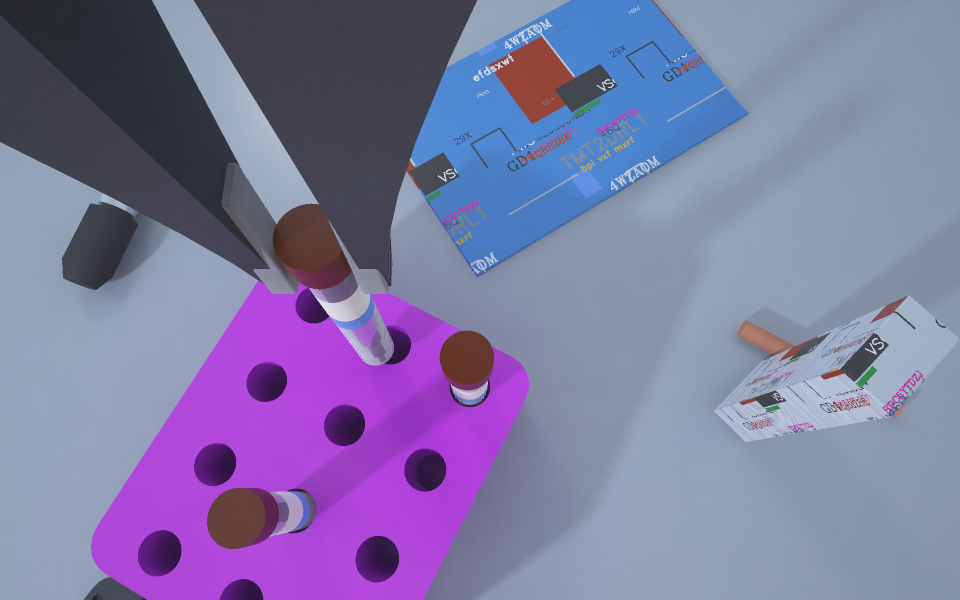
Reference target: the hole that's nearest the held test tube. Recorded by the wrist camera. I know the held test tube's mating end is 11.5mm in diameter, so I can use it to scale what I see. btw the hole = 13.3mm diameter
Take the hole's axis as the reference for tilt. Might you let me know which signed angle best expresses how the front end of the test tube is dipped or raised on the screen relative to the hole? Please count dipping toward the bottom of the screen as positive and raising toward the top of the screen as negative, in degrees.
+1.7°

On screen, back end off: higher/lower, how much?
Higher, 1.7°

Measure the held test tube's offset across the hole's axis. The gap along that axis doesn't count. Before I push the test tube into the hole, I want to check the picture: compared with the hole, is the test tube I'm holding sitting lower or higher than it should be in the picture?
lower

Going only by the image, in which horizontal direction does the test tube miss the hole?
Leftward
